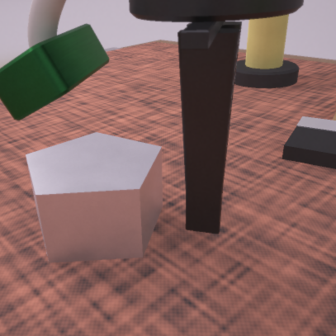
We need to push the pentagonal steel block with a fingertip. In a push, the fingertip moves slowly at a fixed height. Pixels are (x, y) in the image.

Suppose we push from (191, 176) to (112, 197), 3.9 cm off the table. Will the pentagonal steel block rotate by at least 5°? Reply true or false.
true
